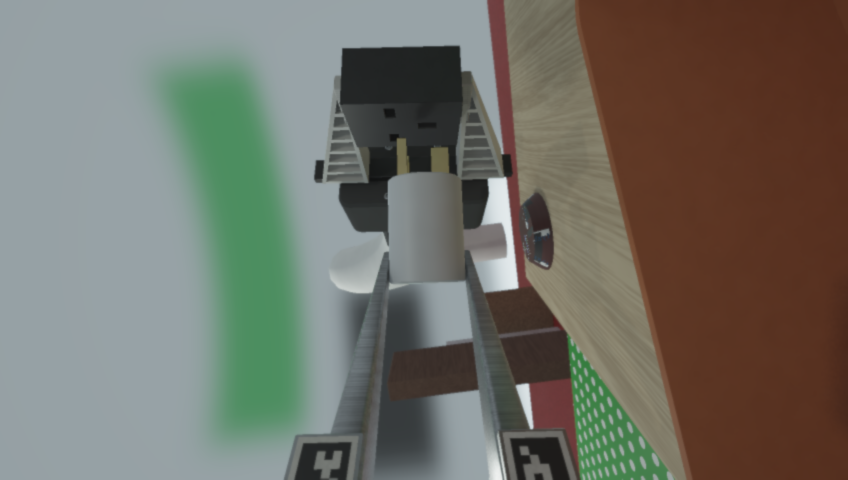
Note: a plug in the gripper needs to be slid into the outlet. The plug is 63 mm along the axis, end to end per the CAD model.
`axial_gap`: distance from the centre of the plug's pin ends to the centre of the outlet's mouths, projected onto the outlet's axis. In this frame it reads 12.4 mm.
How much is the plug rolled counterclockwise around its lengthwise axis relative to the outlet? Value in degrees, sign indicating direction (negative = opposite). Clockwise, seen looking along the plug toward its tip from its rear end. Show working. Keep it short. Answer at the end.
Across its tip, its midline runs from (399, 149) to (447, 147)
Matched to the outlet, that would run from (399, 149) to (447, 147)
So it's rolled about 0°
=> 0

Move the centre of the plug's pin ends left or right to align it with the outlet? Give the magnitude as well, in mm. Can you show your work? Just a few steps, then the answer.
Tip at (423, 148), outlet at (412, 126)
Gap along the axis ≈ 12.4 mm
Pushed straight in, it lands at (423, 125)
Its miss has a component of 10.9 px right
Scale that way ≈ 2.07 px/mm
Offset = 10.9 / 2.07 = 5.3 mm
=> Left, 5.3 mm

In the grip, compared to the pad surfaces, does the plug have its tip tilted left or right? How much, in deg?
Left, 1°

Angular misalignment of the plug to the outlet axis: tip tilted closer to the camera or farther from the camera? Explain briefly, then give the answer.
If it were straight, the plug would be seen about 62° from end-on
It's seen about 69° from end-on
Its rear end leans 69 - 62 = 7° farther from the camera, so its tip points closer to the camera
=> Closer
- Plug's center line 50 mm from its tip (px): (426, 253)
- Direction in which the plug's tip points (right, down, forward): [-0.03, -0.99, 0.13]
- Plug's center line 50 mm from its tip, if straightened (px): (425, 251)
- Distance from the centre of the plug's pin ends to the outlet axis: 5.3 mm
